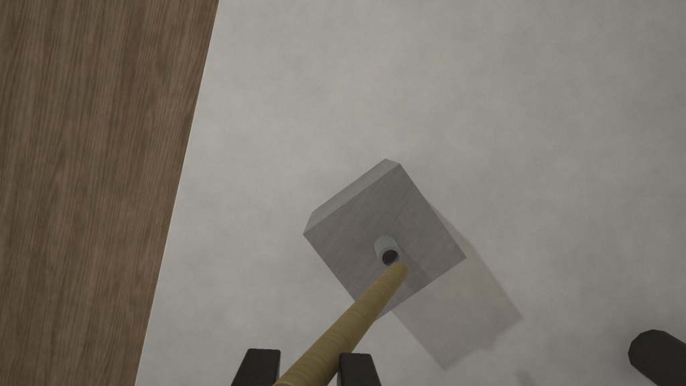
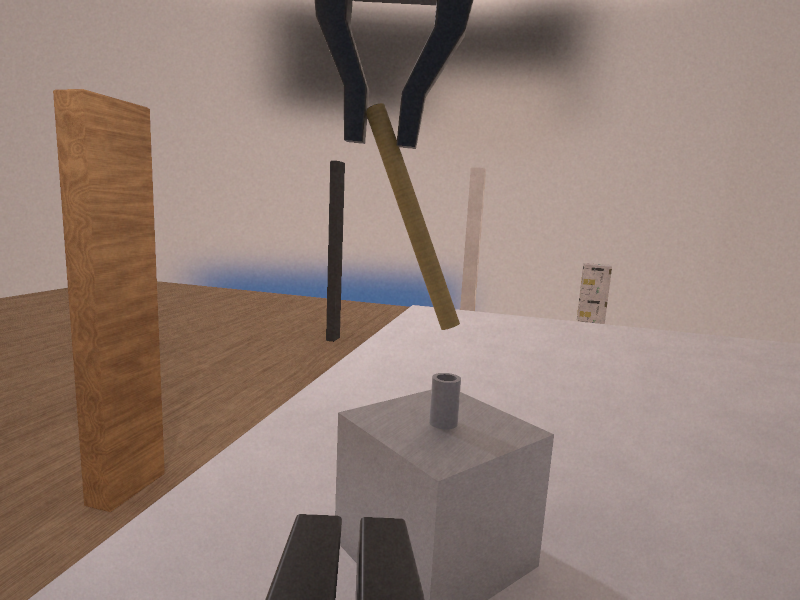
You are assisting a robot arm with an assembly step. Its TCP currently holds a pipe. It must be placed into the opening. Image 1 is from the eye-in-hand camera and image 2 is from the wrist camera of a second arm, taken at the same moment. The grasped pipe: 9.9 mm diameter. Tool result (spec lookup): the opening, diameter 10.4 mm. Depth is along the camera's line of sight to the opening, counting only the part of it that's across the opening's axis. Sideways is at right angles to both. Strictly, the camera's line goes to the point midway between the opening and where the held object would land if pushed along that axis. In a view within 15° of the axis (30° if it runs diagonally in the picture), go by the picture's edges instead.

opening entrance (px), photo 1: (390, 258)
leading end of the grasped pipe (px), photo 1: (398, 271)
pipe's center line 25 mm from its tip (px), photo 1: (386, 285)
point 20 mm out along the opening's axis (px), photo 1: (395, 269)
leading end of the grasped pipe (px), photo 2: (450, 326)
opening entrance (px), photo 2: (446, 377)
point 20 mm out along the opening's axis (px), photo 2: (449, 339)
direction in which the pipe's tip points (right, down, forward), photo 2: [0.33, 0.94, 0.11]
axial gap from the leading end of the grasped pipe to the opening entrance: 26.5 mm
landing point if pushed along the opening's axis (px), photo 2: (447, 376)
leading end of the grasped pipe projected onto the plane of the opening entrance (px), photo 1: (391, 255)

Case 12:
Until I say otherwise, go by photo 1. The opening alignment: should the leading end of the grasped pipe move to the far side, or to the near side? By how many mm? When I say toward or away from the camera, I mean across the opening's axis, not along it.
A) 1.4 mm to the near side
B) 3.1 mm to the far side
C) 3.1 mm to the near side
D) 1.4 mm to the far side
D

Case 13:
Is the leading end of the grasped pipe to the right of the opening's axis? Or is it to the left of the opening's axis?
right

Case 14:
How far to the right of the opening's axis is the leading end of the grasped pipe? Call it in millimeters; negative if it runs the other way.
1.0

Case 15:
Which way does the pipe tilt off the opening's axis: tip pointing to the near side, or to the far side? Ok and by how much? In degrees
14 deg to the far side

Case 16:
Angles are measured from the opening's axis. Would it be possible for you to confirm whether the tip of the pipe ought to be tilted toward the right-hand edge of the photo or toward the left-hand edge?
It ought to be tilted toward the left-hand edge.
